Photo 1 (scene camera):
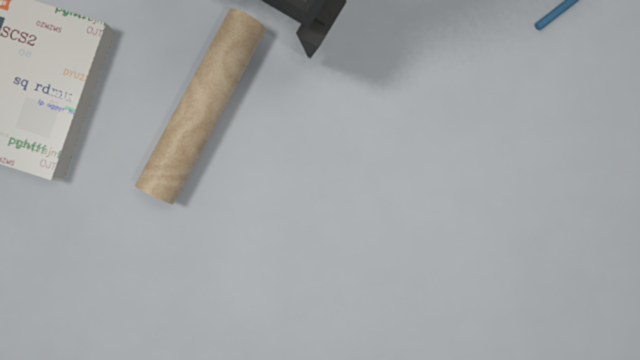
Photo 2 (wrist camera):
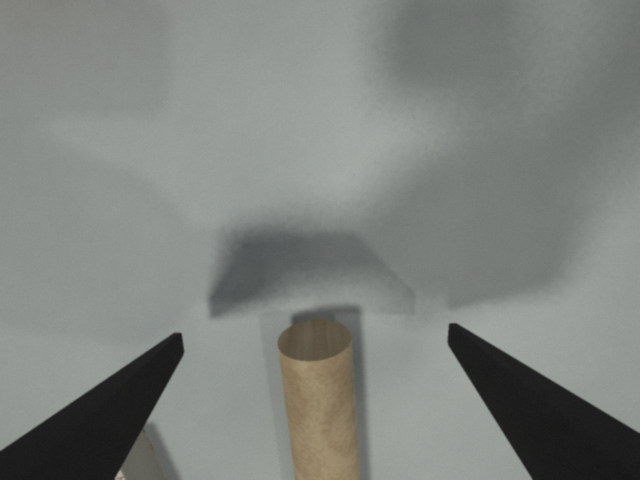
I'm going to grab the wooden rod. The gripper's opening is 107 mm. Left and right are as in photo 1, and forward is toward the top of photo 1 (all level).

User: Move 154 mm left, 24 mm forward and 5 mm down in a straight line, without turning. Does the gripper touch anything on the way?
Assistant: Yes.
